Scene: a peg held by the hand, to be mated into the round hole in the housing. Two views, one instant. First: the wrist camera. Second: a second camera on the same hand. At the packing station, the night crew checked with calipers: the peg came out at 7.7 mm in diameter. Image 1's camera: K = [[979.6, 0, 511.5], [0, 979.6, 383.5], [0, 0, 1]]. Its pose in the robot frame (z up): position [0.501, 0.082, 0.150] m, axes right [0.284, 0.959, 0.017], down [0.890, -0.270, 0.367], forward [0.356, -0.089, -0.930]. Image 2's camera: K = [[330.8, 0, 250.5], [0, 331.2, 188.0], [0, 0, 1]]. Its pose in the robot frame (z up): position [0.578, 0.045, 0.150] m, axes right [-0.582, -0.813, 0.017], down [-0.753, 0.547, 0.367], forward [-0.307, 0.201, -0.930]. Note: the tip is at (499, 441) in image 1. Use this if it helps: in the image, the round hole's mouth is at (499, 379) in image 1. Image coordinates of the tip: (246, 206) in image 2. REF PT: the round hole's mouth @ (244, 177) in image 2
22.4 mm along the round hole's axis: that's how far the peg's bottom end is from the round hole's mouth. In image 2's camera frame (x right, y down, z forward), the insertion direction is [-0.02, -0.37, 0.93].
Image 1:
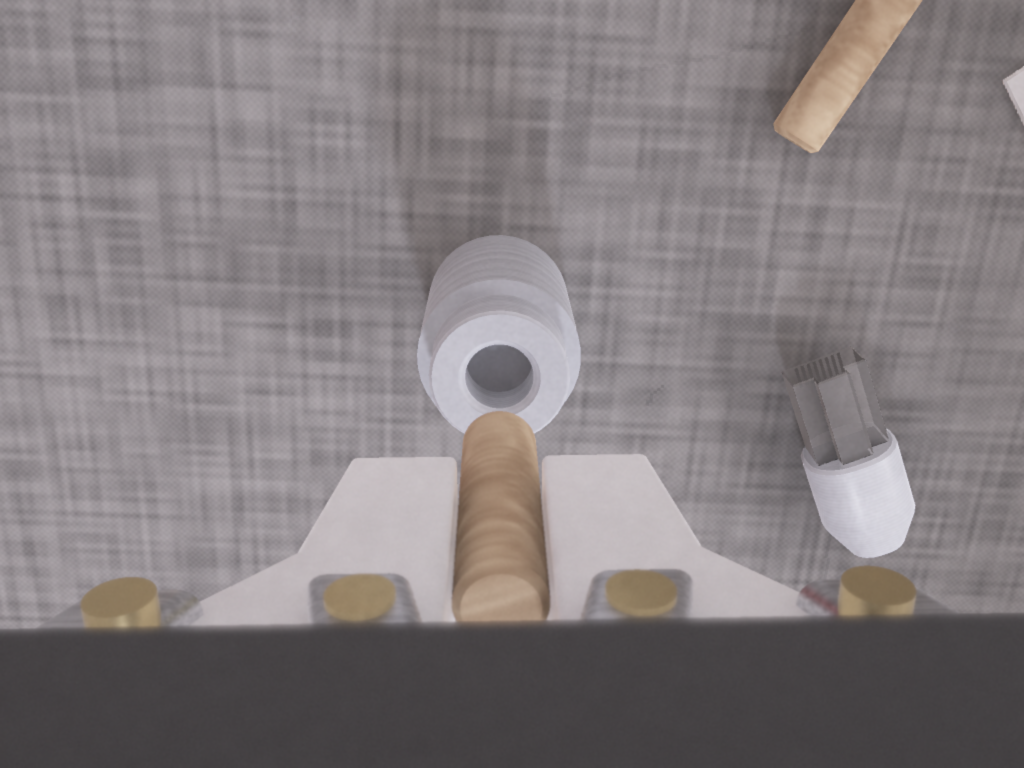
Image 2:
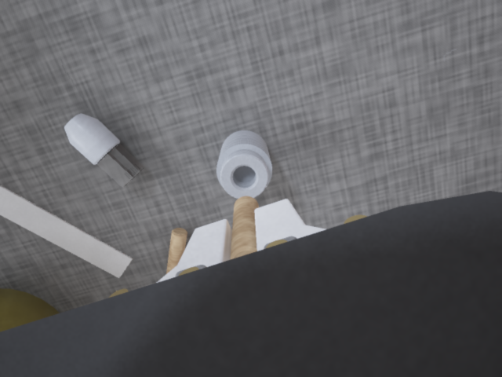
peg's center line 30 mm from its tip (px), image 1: (501, 605)
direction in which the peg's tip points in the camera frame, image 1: [-0.02, -0.37, 0.93]
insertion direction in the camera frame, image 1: [-0.02, -0.37, 0.93]
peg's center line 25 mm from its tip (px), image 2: (246, 249)
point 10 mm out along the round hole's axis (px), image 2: (244, 187)
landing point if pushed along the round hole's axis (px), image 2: (246, 181)
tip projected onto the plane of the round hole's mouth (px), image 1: (498, 367)
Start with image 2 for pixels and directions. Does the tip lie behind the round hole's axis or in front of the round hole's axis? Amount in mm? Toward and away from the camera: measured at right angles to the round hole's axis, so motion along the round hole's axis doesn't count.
behind, 1.5 mm
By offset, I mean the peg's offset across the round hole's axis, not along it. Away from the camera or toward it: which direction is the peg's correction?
Toward the camera.
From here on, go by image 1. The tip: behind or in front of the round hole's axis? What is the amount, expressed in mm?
in front, 1.6 mm
